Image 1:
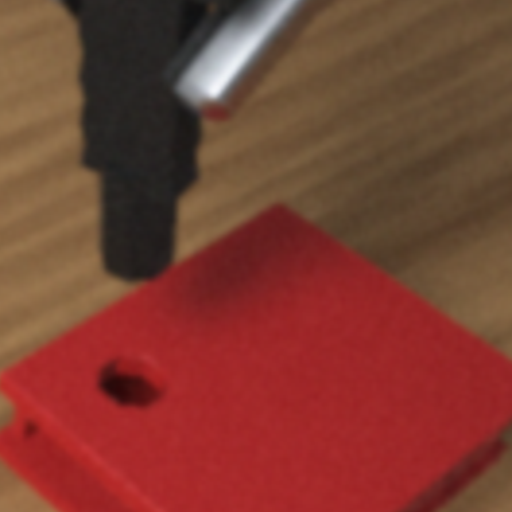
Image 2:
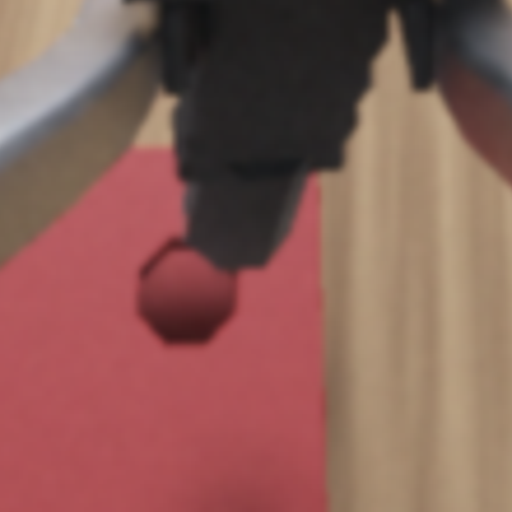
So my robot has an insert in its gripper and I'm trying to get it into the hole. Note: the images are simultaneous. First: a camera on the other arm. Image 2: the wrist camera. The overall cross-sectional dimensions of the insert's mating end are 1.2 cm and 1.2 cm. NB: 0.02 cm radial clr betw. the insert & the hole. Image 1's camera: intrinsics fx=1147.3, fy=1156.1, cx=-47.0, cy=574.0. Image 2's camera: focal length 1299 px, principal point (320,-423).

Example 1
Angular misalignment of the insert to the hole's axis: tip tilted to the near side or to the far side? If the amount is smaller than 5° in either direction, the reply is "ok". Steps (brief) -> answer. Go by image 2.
Tip at (235,219)
30 mm back along its center line: (275,72)
If it were straight, that would be at (246,105)
The difference has a component of 35.1 px to the far side
At about 10.01 px/mm, that's 35.1 / 10.01 = 3.5 mm
Its back end leans asin(3.5 / 30) = 7° that way, so its tip points to the near side
Answer: Near side

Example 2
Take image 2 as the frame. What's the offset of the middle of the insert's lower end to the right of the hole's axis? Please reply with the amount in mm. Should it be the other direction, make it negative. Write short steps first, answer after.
Tip at (235,219), hole at (187,290)
Gap along the axis ≈ 25.0 mm
Pushed straight in, it lands at (228,291)
Its miss has a component of 41.1 px right
Scale that way ≈ 7.93 px/mm
Offset = 41.1 / 7.93 = 5.2 mm
Answer: 5.2

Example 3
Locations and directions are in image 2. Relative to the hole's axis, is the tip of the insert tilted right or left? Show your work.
Tip at (235,219)
30 mm back along its center line: (275,72)
If it were straight, that would be at (246,105)
The difference has a component of 27.9 px right
At about 10.21 px/mm, that's 27.9 / 10.21 = 2.7 mm
Its back end leans asin(2.7 / 30) = 5° that way, so its tip points left
Answer: Left

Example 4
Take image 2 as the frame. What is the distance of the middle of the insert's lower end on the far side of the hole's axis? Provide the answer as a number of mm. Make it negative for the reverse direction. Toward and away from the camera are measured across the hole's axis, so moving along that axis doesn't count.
0.0

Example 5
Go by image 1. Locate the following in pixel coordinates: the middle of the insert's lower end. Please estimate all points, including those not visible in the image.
(136,258)

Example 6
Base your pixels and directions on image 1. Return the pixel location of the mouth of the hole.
(132,380)

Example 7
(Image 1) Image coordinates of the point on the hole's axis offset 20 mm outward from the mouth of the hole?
(152,298)

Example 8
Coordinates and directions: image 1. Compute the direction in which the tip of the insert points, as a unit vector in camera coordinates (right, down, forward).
[0.11, 0.55, 0.83]

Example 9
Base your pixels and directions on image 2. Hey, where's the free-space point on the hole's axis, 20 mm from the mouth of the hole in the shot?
(189,233)

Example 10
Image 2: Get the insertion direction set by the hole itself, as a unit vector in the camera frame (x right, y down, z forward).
[-0.08, 0.71, 0.70]

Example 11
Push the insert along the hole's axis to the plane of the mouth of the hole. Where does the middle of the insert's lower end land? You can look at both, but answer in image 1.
(113,364)

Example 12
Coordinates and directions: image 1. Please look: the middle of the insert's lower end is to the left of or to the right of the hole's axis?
Left

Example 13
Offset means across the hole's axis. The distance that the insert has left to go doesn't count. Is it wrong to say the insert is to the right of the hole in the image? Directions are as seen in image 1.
Yes

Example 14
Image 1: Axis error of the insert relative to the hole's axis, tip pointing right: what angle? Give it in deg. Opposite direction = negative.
8

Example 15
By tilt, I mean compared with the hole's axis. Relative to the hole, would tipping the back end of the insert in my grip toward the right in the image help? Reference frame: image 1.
Yes
